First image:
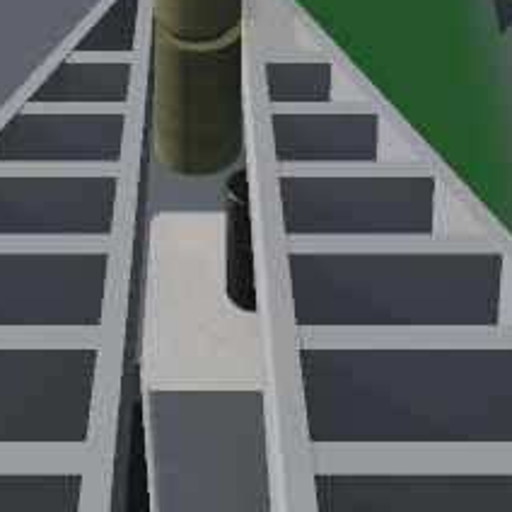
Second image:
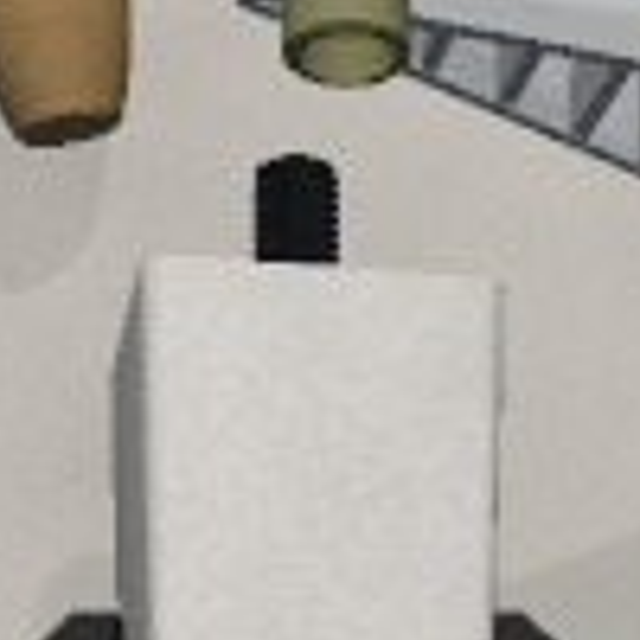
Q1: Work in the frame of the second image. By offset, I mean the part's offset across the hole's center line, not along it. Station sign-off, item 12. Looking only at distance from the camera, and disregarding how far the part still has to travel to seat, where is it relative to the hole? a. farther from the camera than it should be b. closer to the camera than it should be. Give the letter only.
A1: a
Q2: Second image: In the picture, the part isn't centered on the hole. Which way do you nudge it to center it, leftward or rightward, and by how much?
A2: Rightward, 3.6 mm
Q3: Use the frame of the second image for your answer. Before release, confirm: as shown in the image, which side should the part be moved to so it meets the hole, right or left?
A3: Right
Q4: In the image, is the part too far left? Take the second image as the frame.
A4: Yes
